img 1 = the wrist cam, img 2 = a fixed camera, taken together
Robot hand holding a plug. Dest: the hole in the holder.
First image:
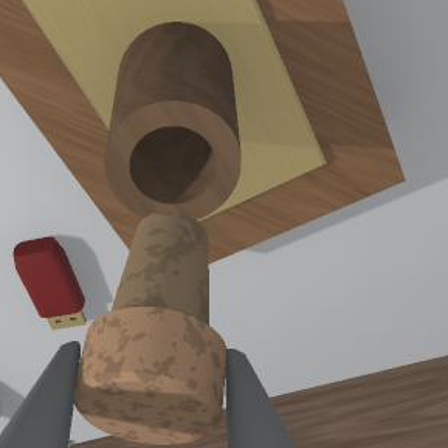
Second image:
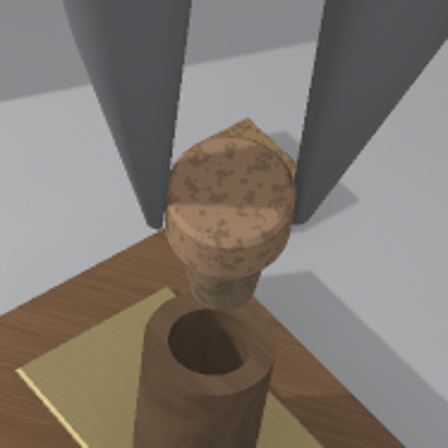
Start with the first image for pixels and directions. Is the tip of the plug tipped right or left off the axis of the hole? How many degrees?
5° right
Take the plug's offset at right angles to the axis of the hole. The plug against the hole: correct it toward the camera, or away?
toward the camera
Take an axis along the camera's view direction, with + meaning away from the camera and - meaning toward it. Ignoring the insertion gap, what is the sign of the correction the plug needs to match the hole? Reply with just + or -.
-
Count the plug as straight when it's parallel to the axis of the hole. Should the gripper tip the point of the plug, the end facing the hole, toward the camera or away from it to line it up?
Away from it
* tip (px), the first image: [171, 237]
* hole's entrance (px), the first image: [172, 167]
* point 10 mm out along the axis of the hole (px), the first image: [171, 194]
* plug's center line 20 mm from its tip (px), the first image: [159, 326]
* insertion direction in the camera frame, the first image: [0.05, -0.74, 0.67]
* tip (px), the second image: [222, 281]
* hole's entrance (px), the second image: [210, 341]
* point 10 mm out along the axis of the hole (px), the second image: [214, 312]
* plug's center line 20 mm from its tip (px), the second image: [226, 234]
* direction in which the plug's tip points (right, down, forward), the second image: [0.05, 0.43, 0.90]
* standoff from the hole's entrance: 22.0 mm
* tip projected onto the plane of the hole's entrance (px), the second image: [212, 347]
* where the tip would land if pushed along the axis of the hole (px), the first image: [173, 173]
